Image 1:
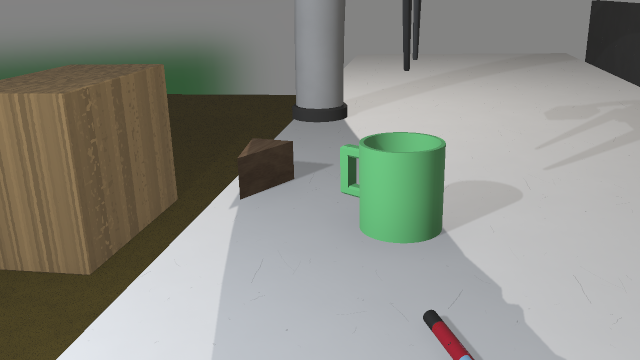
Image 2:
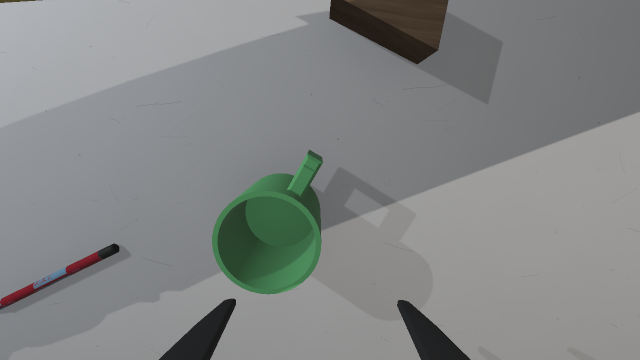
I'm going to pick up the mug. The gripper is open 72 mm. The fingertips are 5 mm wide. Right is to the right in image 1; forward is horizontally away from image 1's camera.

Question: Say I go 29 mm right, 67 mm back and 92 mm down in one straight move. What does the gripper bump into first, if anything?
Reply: Nothing
